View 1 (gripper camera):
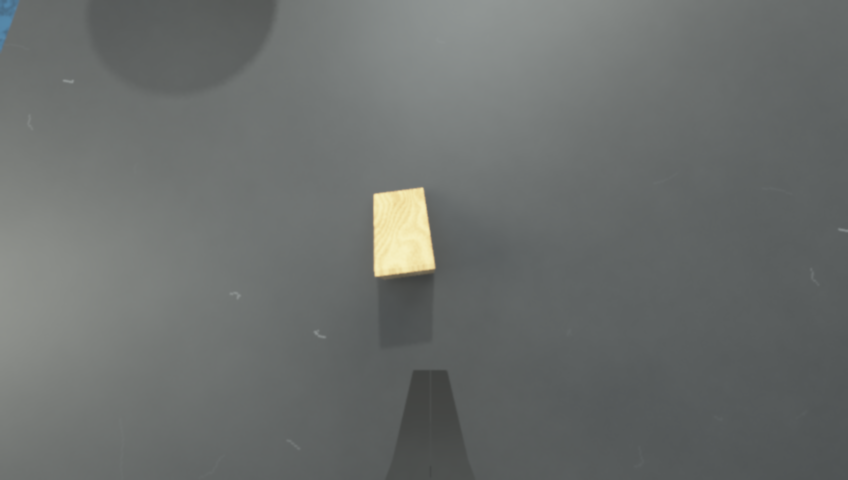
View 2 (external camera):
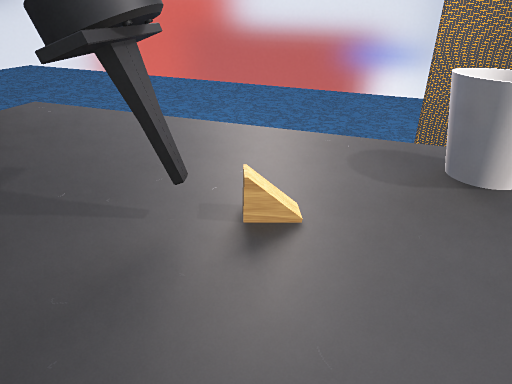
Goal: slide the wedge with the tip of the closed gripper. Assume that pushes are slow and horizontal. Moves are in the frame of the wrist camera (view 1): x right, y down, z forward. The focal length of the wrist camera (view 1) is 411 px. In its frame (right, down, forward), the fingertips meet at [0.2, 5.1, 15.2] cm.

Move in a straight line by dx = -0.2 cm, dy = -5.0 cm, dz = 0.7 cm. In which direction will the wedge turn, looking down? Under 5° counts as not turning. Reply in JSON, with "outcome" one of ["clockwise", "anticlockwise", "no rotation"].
{"outcome": "anticlockwise"}

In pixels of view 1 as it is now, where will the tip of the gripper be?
[425, 241]

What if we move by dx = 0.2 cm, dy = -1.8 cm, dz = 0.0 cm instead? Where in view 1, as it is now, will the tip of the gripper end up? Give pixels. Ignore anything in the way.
[435, 328]

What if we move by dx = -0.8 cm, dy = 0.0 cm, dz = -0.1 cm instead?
[407, 377]
